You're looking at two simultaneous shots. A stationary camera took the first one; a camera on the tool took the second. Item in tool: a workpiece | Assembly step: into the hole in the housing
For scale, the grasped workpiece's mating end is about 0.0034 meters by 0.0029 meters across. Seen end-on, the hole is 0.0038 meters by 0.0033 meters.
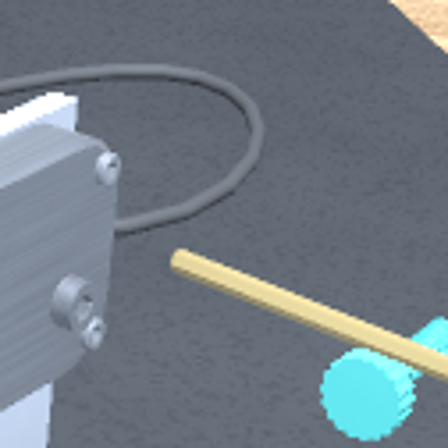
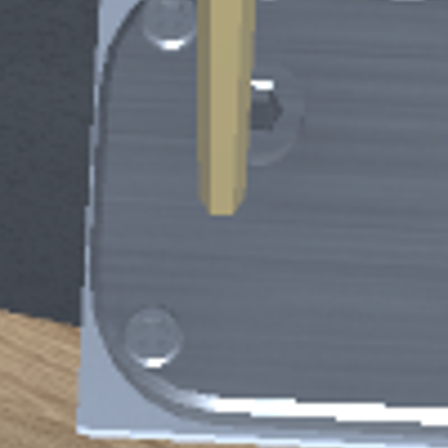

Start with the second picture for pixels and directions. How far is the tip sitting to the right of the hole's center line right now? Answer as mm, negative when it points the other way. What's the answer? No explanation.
-2.8
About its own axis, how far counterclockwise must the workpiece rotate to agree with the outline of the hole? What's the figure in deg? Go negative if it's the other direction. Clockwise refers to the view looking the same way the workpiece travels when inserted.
-2
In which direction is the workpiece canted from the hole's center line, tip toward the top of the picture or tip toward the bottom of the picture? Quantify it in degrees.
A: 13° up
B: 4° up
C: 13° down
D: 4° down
D
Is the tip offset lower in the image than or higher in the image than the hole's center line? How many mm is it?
Lower, 10.1 mm
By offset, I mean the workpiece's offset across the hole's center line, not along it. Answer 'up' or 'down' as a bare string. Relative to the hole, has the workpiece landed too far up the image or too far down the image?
down
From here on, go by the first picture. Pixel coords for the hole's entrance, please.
(84, 307)
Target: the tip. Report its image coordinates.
(175, 259)
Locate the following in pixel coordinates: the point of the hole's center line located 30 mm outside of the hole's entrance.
(271, 369)
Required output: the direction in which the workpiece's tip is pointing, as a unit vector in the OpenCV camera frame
[-0.83, -0.34, 0.43]
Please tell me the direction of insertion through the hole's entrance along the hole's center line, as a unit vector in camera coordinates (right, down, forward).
[-0.84, -0.28, 0.46]
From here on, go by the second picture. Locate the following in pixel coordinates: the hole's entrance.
(257, 106)
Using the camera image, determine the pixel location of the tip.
(221, 196)
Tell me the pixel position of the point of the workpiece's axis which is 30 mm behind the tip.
(225, 34)
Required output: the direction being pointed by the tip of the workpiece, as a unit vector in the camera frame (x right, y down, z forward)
[0.00, 0.11, 0.99]
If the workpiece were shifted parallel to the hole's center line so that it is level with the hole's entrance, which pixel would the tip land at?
(221, 235)
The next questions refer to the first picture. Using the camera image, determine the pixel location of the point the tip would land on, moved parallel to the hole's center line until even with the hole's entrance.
(99, 235)
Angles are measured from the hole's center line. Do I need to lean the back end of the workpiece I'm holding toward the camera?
Yes.
